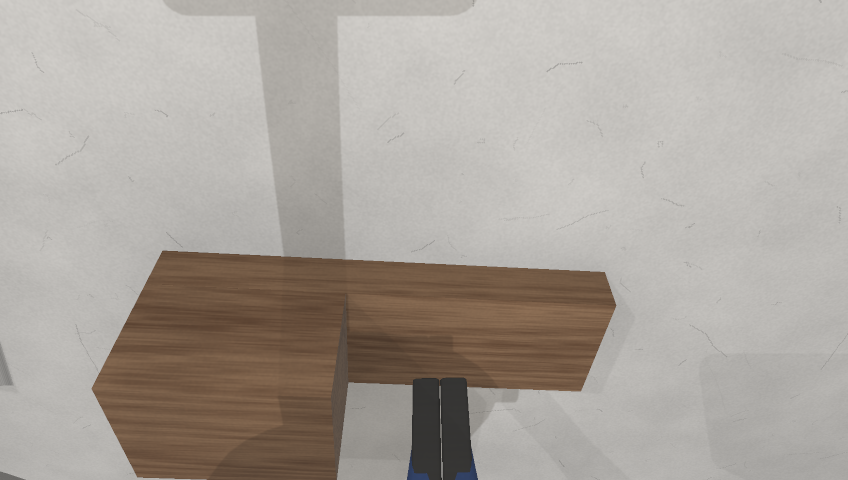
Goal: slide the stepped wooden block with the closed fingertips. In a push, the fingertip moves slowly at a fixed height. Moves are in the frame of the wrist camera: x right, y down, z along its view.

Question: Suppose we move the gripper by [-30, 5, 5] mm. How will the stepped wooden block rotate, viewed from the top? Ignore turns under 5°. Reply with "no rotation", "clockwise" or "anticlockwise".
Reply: no rotation

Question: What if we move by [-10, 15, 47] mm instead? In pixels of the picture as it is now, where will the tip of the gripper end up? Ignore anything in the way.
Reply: [405, 396]

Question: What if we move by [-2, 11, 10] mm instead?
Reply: [432, 421]

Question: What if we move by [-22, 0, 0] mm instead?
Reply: [348, 389]
